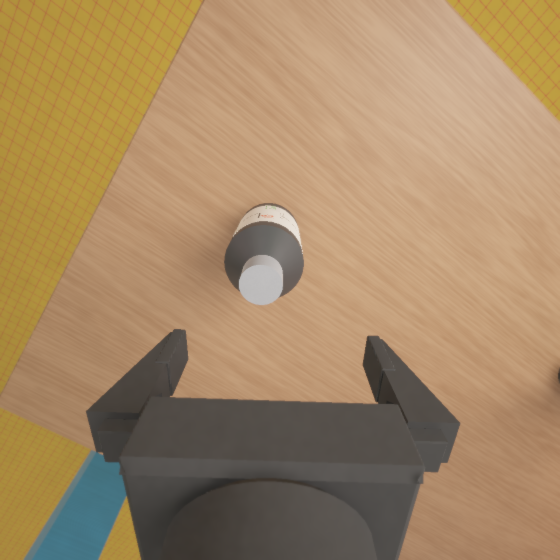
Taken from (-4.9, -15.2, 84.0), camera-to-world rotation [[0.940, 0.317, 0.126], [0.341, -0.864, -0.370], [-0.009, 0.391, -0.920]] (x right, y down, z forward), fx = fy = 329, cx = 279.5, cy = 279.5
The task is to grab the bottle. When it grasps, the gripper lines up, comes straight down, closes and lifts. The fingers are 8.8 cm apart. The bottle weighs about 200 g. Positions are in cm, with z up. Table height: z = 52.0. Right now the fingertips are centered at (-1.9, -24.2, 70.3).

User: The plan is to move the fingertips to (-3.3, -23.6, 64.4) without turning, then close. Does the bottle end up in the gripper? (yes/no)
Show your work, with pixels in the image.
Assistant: Open fingertips: (192, 278) and (328, 283)
Their height above the table: 12.4 cm
Way in: clear.
The fingers overlap it by 0.5 cm from their tips.
Width at the pads: 2.7 cm
Once gripped, the pads press on it head-on.
Weight: about 200 g
Center of mass: (266, 249), 0.1 cm horizontally from the middle of where it's gripped
The pads can hold that.
Answer: yes

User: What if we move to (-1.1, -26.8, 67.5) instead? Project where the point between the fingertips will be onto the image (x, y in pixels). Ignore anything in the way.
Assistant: (275, 359)

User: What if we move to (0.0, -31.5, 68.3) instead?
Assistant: (267, 427)

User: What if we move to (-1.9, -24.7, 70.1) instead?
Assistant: (272, 354)

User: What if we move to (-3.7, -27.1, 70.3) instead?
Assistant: (225, 381)
